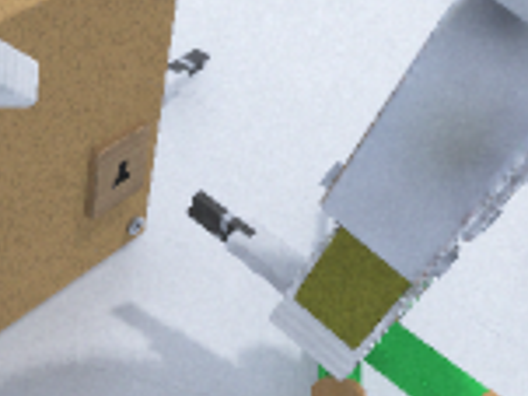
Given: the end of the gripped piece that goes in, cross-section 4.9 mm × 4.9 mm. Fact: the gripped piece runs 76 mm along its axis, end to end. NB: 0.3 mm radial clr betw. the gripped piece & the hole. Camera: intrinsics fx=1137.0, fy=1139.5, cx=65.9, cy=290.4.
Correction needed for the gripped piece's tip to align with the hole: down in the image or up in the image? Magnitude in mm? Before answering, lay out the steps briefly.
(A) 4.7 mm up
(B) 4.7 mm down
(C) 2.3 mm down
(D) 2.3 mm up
Leading end at (195, 199), hole at (122, 172)
Gap along the axis ≈ 17.4 mm
Pushed straight in, it lands at (128, 163)
Its miss has a component of 11.0 px up in the image
Scale that way ≈ 4.87 px/mm
Offset = 11.0 / 4.87 = 2.3 mm
Answer: C
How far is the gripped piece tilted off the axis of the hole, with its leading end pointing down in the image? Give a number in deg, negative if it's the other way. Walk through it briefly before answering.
Leading end at (195, 199)
50 mm back along its center line: (397, 354)
If it were straight, that would be at (418, 321)
The difference has a component of 38.9 px down in the image
At about 5.58 px/mm, that's 38.9 / 5.58 = 7.0 mm
Its back end leans asin(7.0 / 50) = 8° that way, so its leading end points up in the image
Answer: -8
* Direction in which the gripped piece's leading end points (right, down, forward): [-0.69, -0.59, 0.42]
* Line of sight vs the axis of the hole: 62°
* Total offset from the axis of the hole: 2.3 mm
